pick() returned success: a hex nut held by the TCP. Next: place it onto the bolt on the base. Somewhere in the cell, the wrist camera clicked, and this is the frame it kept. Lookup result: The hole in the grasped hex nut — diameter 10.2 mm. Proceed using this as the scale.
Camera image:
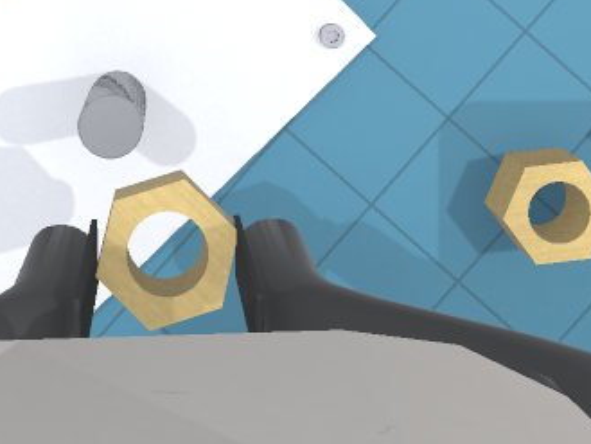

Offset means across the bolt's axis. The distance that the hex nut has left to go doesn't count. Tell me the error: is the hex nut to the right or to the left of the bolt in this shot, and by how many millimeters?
To the right, 9.4 millimeters
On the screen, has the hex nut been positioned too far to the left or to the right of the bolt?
It has been positioned too far to the right.
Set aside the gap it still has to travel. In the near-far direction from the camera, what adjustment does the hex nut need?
Move it nearer the camera.
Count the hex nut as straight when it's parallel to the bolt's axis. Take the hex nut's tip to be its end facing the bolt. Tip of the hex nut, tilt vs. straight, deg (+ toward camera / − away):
-9°
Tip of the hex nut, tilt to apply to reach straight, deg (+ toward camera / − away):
9°
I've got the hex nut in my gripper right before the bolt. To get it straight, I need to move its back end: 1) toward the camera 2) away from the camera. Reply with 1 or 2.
2
